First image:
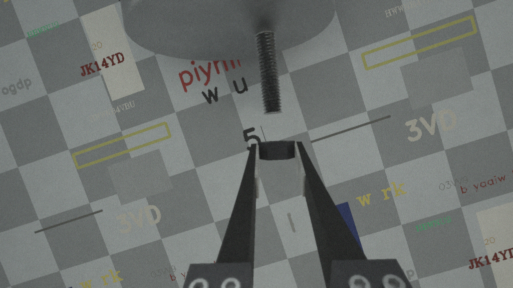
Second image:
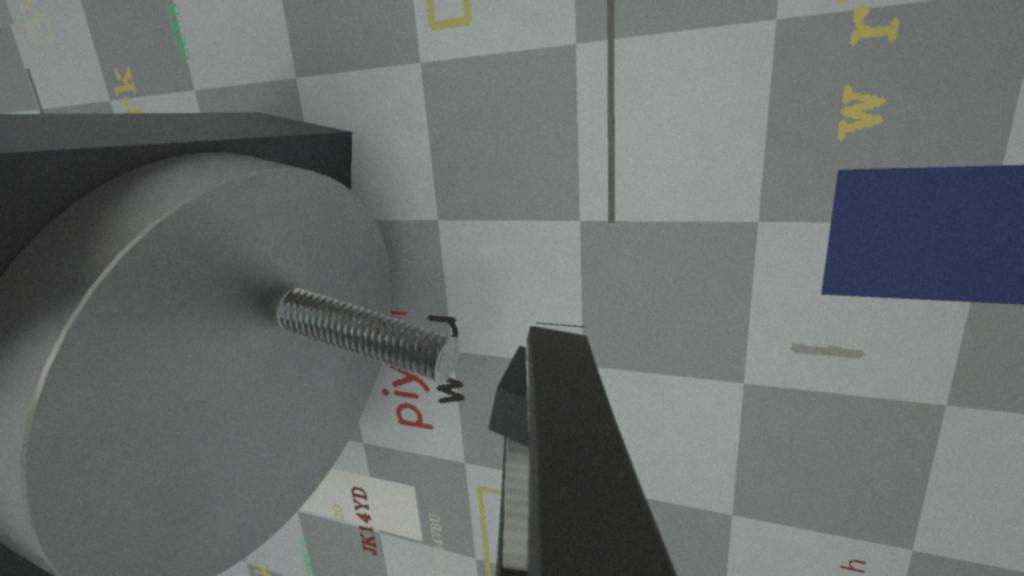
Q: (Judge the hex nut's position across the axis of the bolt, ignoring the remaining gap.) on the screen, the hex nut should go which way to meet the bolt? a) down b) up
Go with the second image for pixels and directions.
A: b
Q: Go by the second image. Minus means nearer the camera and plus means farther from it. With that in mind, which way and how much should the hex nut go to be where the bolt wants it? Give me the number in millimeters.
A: +2.2 mm
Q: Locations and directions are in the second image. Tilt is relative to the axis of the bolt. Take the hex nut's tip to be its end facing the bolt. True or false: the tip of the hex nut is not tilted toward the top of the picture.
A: False
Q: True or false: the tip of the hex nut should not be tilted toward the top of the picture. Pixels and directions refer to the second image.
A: True
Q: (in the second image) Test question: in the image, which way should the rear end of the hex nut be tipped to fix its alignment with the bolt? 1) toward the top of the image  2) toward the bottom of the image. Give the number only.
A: 1
